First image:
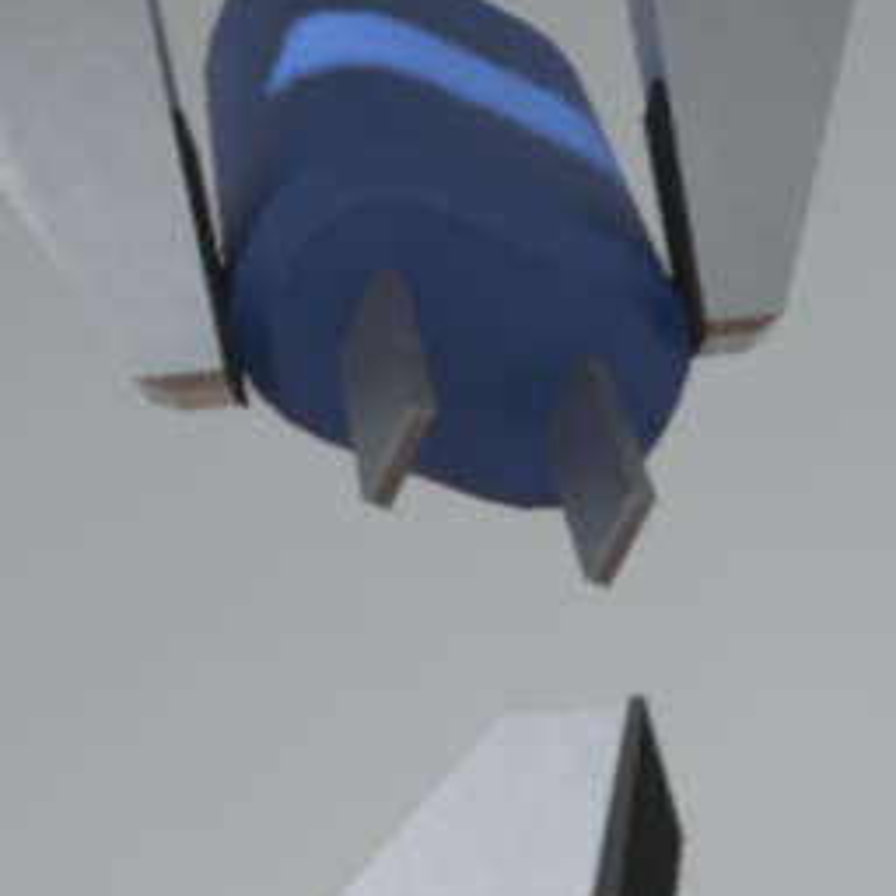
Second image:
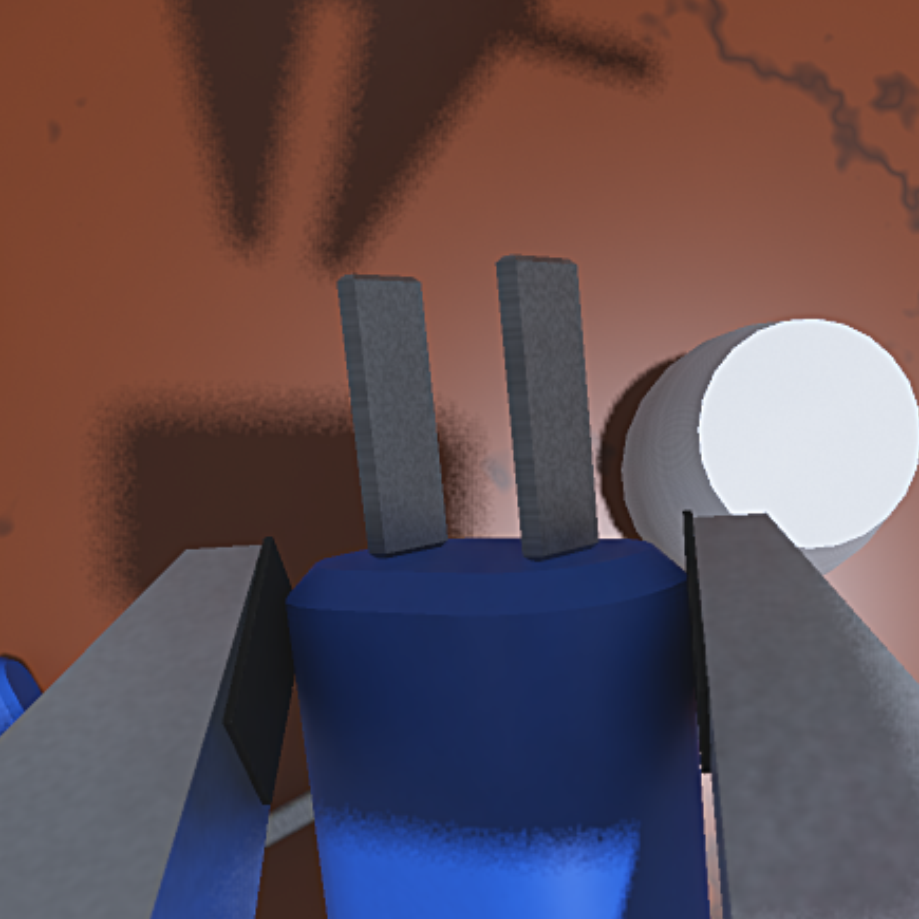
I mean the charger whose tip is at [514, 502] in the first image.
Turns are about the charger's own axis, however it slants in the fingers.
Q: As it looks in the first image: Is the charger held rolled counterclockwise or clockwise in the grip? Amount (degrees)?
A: Clockwise, 31°
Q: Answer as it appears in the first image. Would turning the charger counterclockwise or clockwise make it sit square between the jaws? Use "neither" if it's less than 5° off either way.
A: Counterclockwise
